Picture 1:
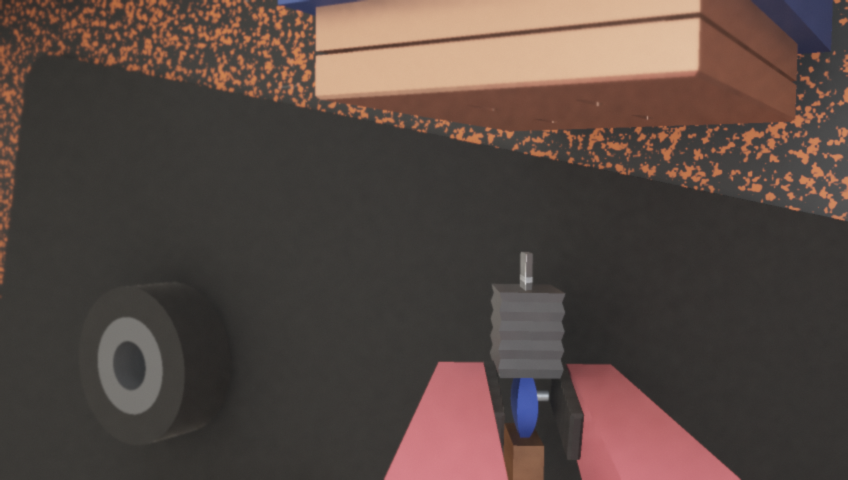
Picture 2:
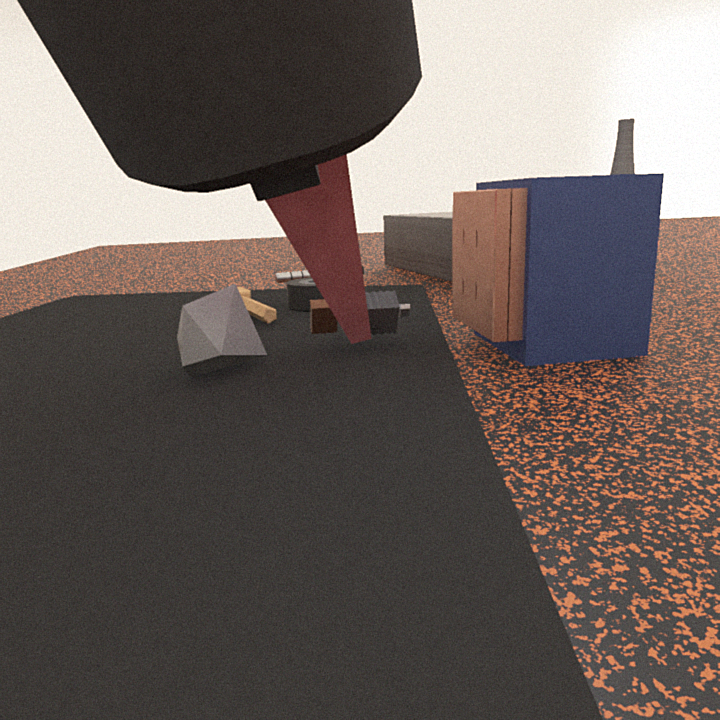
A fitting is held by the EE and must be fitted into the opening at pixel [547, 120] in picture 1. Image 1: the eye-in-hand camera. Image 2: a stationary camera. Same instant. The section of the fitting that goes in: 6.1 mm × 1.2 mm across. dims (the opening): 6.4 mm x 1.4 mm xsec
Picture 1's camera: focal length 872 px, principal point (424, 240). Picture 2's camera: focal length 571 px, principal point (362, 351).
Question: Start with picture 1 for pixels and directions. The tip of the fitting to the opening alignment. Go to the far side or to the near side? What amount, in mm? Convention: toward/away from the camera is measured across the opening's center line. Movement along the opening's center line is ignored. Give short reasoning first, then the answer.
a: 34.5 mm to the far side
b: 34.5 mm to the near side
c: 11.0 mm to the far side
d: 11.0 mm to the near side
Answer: Picture 1: leading end at (527, 252), opening at (547, 120)
Picture 2: leading end at (409, 311), opening at (463, 286)
Let g be the gap along the axis, d the offset away from picture 1's camera, and s the offset to the right in picture 1
s ≈ -2.4 mm
In picture 1 it looks 19.1 mm out along the axis: 1.0 g + 0.09 d = 19.1
In picture 2 it looks 7.8 mm across the axis (down is positive): 0.83 d + 0.56 s = 7.8
Solving: g = 18.1 mm, d = 11.0 mm
So: d

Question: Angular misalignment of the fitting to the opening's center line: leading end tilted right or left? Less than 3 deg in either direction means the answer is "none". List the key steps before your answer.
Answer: Leading end at (527, 252)
30 mm back along its center line: (522, 456)
If it were straight, that would be at (523, 455)
The difference has a component of 0.5 px left
At about 6.84 px/mm, that's 0.5 / 6.84 = 0.1 mm
Its rear end leans asin(0.1 / 30) = 0° that way
So: none

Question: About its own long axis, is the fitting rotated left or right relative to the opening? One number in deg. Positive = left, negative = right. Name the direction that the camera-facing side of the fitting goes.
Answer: -33
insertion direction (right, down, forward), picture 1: [0.01, -1.00, -0.04]
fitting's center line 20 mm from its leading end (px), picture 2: (355, 314)
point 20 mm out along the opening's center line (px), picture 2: (408, 289)
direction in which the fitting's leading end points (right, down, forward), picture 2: [0.99, -0.07, 0.15]
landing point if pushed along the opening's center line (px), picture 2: (457, 307)
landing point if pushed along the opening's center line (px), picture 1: (529, 127)

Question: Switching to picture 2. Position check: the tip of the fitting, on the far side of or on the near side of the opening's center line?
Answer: far side
